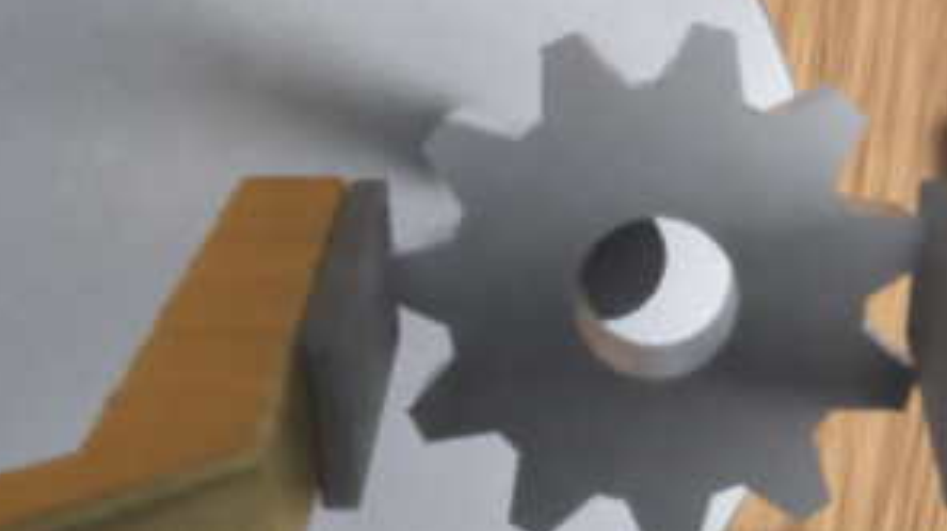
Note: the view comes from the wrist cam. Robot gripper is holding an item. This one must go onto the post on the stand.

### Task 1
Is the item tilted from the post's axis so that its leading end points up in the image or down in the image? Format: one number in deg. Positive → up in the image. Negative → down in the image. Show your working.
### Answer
Leading end at [655, 271]
10 mm back along its center line: [655, 300]
If it were straight, that would be at [693, 301]
The difference has a component of 2.6 px up in the image
At about 17.49 px/mm, that's 2.6 / 17.49 = 0.1 mm
Its tail end leans asin(0.1 / 10) = 1° that way, so its leading end points down in the image
=> -1
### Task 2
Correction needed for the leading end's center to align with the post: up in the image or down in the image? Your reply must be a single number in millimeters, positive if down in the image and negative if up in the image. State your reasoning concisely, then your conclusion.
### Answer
Leading end at [655, 271], post at [605, 258]
Gap along the axis ≈ 11.1 mm
Pushed straight on, it lands at [620, 244]
Its miss has a component of 14.1 px up in the image
Scale that way ≈ 14.46 px/mm
Offset = 14.1 / 14.46 = 1.0 mm
=> 1.0
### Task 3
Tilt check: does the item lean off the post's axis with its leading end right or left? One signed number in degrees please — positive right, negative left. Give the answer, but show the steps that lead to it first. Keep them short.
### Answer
Leading end at [655, 271]
10 mm back along its center line: [655, 300]
If it were straight, that would be at [693, 301]
The difference has a component of 36.9 px left
At about 17.36 px/mm, that's 36.9 / 17.36 = 2.1 mm
Its tail end leans asin(2.1 / 10) = 12° that way, so its leading end points right
=> 12
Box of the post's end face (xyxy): [542, 196, 666, 320]
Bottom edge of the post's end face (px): [605, 320]
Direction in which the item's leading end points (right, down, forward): [0.00, -0.13, 0.99]
